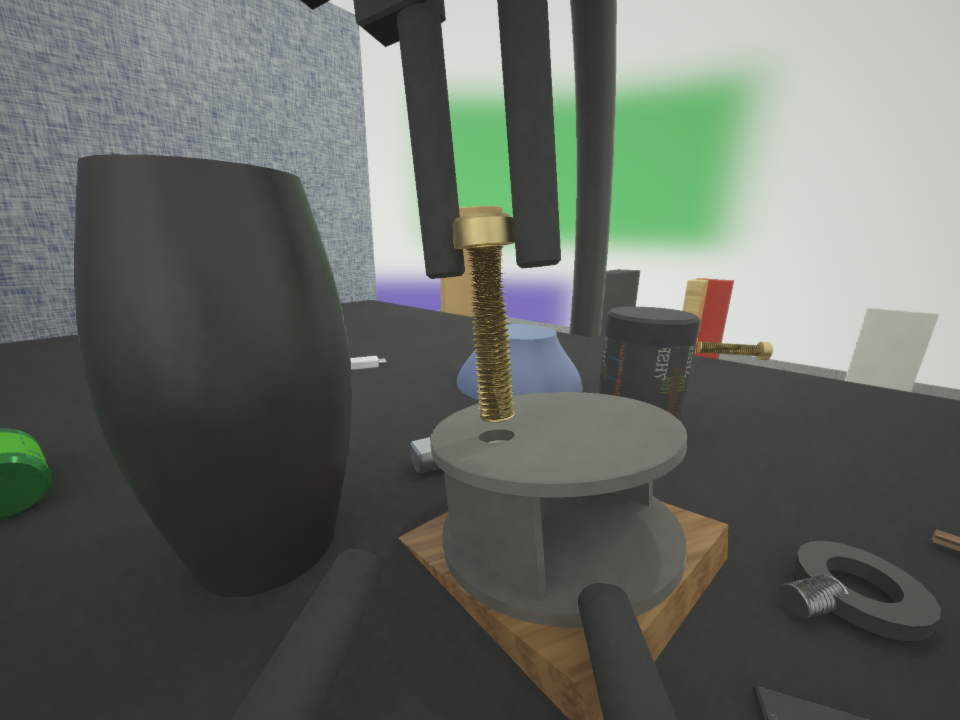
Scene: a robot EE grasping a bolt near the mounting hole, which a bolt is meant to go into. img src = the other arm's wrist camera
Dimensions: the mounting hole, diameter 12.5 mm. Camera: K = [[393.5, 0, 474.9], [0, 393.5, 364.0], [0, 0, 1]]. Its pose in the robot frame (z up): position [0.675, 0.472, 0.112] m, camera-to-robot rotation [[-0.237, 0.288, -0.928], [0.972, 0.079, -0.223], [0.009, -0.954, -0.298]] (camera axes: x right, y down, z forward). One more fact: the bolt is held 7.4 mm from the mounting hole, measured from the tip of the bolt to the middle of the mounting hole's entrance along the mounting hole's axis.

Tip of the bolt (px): [497, 416]
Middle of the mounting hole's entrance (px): [496, 435]
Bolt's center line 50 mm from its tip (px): [485, 264]
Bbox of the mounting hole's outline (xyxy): [478, 429, 514, 442]
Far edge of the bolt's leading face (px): [496, 410]
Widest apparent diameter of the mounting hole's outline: 36 px
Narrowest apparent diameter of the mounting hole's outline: 13 px
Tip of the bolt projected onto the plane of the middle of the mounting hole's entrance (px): [498, 437]
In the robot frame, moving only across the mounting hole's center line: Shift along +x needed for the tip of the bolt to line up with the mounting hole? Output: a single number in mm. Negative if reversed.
-1
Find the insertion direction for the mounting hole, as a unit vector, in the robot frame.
[0.09, 0.13, -0.99]
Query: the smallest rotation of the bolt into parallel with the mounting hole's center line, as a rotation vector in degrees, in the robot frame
[1, -2, 0]
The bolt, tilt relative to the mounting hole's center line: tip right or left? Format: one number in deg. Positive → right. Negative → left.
-1
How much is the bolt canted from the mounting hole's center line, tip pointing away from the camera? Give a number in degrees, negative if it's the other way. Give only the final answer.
2
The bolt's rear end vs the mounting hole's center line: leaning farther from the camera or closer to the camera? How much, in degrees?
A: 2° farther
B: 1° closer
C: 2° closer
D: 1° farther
C
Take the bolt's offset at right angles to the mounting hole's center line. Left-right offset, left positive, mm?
-1 mm
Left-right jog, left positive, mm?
1 mm
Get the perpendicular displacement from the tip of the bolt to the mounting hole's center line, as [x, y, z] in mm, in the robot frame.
[-1.4, -1.1, -0.3]
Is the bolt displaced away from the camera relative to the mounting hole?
No
